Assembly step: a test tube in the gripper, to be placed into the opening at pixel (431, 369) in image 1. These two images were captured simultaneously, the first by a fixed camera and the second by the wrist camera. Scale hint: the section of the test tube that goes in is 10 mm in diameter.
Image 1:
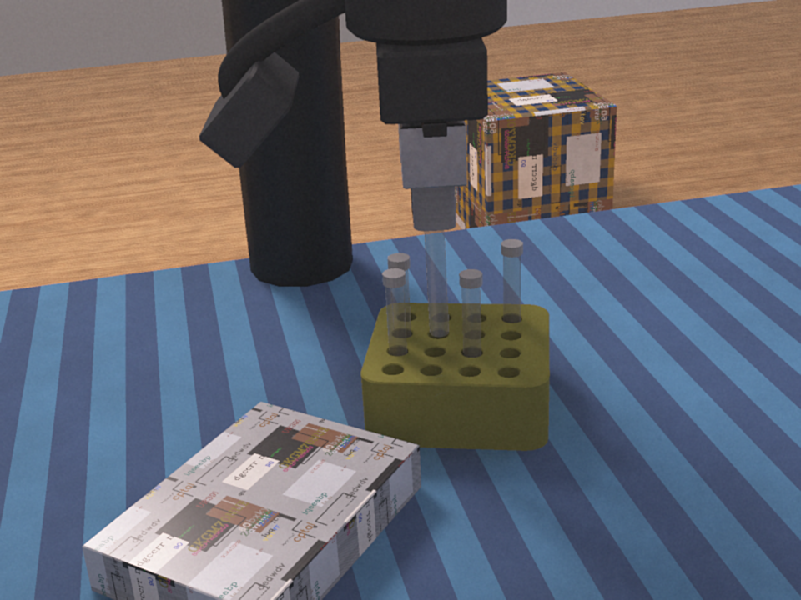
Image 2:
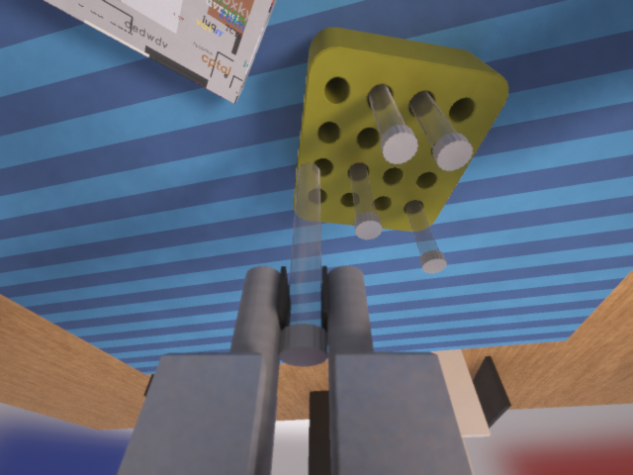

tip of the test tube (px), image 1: [439, 332]
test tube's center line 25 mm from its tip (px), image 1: [437, 289]
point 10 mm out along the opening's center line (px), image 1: [430, 353]
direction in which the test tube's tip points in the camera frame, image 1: [0.06, 0.90, 0.44]
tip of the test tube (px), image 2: [309, 171]
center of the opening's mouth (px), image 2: [329, 133]
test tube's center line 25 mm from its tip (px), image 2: [307, 205]
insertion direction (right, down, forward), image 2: [0.00, -0.72, 0.70]
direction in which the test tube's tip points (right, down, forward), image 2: [0.00, -0.71, 0.70]
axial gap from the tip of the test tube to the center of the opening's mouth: 27.8 mm
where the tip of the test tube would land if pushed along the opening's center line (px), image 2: [310, 141]
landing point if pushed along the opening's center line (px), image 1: [441, 378]
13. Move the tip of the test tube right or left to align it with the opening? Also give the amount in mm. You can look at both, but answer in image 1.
5.0 mm left
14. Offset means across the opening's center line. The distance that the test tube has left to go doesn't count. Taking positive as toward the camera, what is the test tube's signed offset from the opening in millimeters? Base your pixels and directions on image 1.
+9.9 mm
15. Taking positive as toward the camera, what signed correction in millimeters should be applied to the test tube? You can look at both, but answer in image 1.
-9.9 mm
